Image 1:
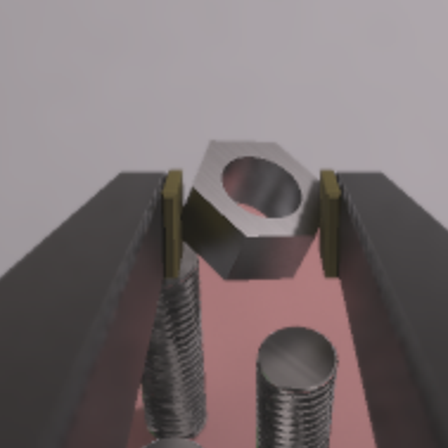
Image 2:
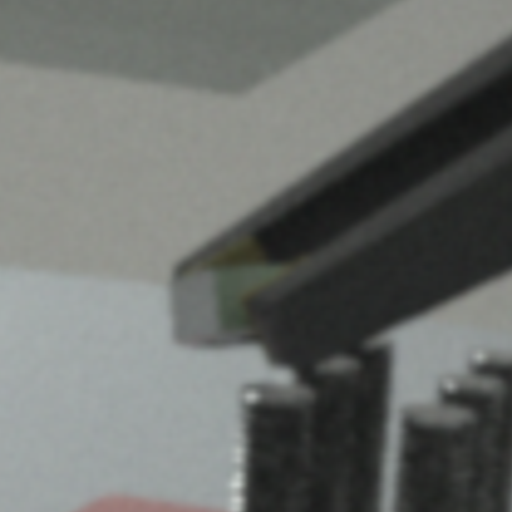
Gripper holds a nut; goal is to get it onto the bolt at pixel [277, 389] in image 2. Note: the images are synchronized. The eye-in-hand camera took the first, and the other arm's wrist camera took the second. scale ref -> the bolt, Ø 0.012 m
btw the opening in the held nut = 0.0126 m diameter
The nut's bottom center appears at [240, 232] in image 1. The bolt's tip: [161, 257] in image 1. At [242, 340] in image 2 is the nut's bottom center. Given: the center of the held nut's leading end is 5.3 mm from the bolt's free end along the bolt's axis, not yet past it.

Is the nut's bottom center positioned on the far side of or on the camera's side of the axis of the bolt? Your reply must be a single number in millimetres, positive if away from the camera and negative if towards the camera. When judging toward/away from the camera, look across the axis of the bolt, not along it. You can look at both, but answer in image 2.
11
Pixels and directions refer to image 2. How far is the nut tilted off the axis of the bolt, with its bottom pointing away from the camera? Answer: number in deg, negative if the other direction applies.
-16
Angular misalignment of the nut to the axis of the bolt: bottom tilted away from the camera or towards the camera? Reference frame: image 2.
Towards
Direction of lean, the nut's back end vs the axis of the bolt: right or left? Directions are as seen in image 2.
Left
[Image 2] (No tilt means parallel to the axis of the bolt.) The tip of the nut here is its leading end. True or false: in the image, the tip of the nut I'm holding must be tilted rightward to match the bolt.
False
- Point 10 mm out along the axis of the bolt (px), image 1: [156, 213]
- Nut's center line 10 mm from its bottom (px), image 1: [261, 187]
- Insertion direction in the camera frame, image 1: [0.00, 0.72, 0.69]
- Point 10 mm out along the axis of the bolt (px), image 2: [280, 325]
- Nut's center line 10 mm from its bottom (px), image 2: [236, 278]
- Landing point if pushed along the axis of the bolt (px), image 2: [240, 373]
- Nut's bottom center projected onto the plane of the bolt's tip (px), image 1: [241, 255]
